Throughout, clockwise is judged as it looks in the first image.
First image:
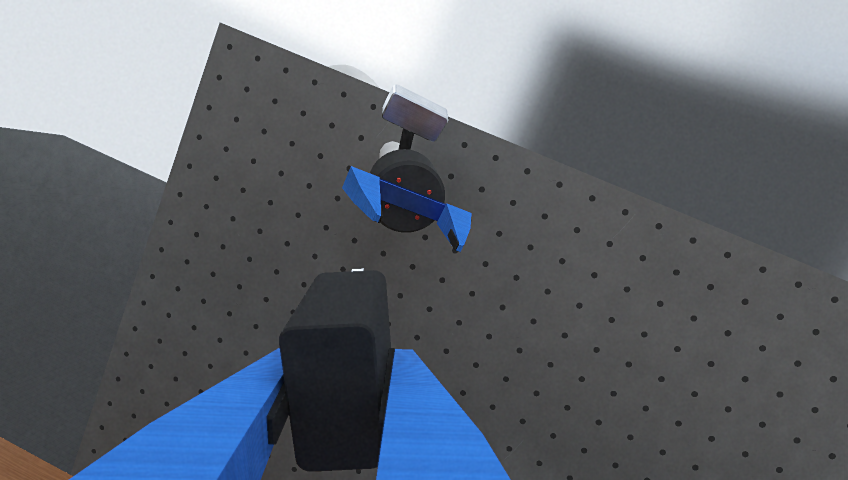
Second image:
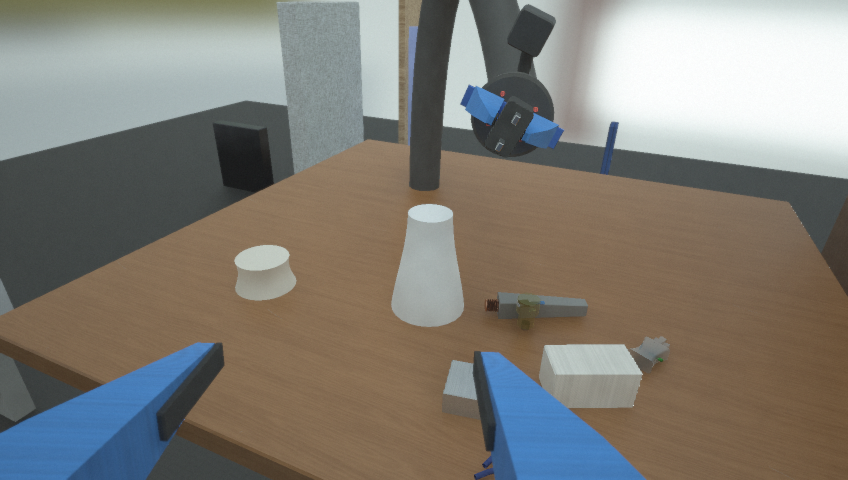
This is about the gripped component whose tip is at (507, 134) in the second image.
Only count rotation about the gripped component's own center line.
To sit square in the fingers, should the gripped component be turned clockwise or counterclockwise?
Clockwise
